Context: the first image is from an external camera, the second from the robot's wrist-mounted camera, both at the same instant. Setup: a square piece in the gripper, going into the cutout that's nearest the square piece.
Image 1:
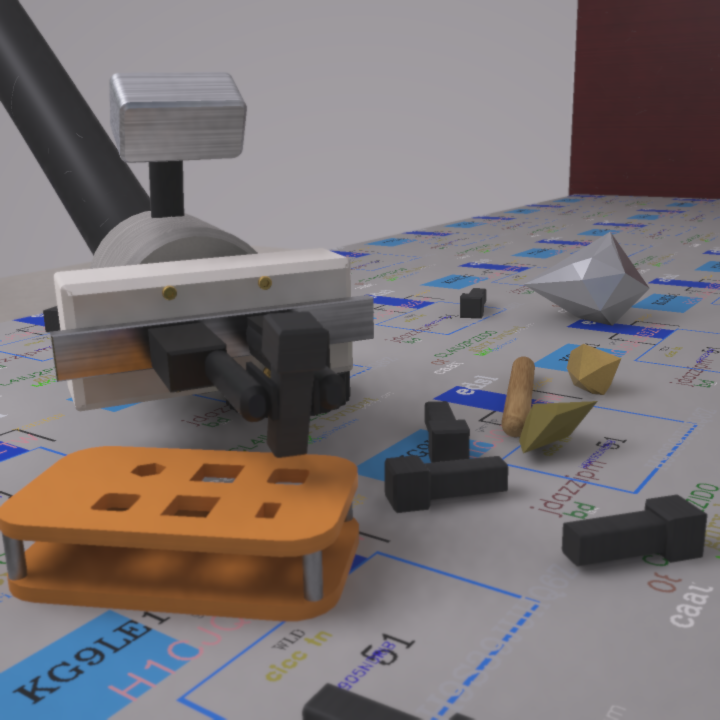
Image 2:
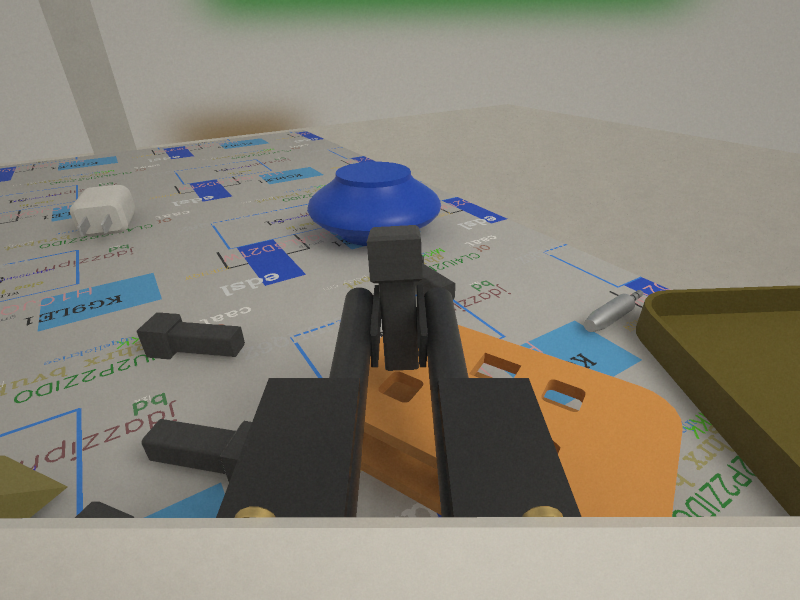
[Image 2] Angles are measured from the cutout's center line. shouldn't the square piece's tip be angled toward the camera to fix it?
no
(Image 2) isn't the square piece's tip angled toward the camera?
yes
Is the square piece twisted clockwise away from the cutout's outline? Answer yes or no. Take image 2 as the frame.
No
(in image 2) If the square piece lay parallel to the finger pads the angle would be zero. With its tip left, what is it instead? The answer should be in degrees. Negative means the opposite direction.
-3
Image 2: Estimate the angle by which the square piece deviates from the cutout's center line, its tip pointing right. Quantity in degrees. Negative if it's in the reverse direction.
3
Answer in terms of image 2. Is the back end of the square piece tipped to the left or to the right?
left
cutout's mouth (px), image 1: [288, 476]
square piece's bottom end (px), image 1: [286, 447]
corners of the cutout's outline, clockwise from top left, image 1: [275, 468], [311, 469], [303, 485], [265, 483]
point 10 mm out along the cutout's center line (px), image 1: [287, 444]
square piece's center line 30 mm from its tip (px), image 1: [293, 352]
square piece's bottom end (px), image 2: [402, 361]
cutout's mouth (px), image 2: [401, 386]
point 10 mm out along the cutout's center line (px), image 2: [400, 360]
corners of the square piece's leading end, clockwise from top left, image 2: [386, 354], [417, 353], [419, 369], [385, 371]
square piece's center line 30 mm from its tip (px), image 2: [396, 264]
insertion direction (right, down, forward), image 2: [0.01, 0.85, 0.53]
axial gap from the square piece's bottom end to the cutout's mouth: 9.2 mm
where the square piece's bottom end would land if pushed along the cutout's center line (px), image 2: [402, 385]
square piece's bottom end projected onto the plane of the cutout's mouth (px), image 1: [288, 477]
